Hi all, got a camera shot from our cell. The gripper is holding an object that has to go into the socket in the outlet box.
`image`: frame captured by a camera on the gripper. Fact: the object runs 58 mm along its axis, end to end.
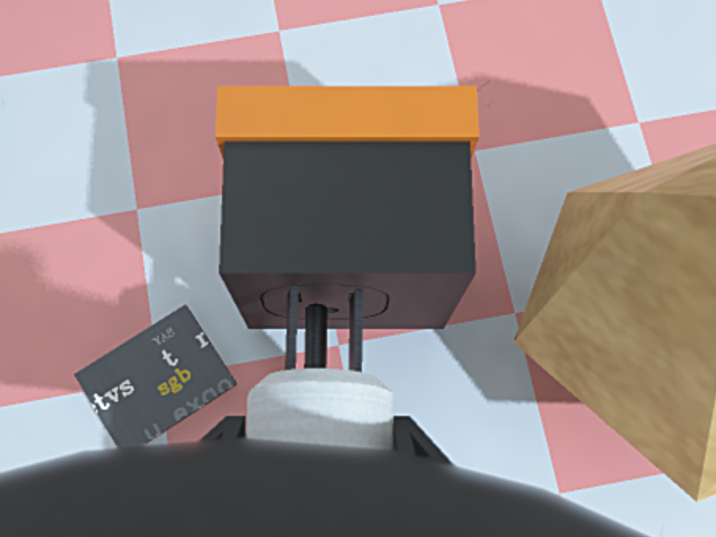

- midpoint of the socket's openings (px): (325, 303)
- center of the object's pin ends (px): (320, 298)
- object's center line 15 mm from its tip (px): (319, 369)
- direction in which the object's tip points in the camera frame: [0.01, -0.97, 0.26]
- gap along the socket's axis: 1.2 mm
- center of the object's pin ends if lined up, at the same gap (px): (325, 309)
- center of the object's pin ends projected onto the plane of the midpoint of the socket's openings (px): (320, 292)
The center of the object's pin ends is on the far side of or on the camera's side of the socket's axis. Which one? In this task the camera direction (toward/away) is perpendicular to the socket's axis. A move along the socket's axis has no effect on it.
camera's side
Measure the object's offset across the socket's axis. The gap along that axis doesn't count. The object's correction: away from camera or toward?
Away from the camera.
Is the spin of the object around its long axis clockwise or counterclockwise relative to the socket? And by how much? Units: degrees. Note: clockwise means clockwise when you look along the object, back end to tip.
10 degrees clockwise
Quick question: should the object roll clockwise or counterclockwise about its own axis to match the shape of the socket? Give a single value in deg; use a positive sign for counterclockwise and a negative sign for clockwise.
10
